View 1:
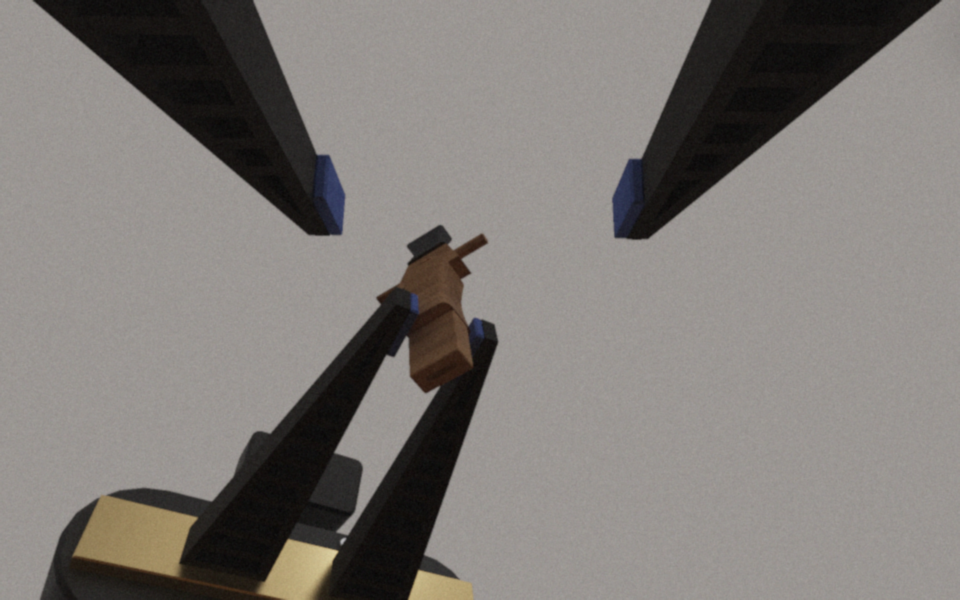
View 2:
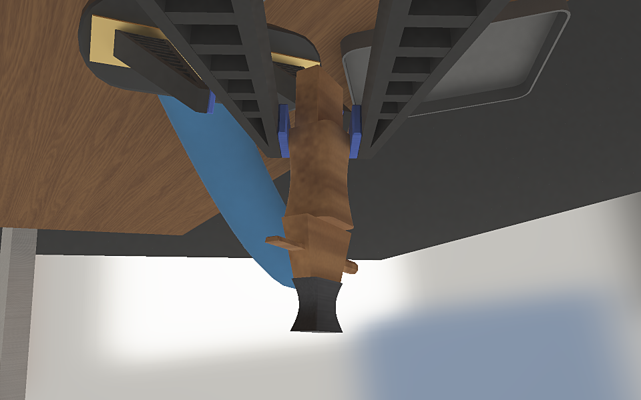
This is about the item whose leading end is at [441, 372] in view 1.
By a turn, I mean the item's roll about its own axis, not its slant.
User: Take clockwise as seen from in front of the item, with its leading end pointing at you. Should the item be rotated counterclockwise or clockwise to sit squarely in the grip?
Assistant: Counterclockwise
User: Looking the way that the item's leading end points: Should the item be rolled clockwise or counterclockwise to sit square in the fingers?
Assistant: Clockwise
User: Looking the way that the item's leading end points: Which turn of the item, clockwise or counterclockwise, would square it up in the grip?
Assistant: Clockwise
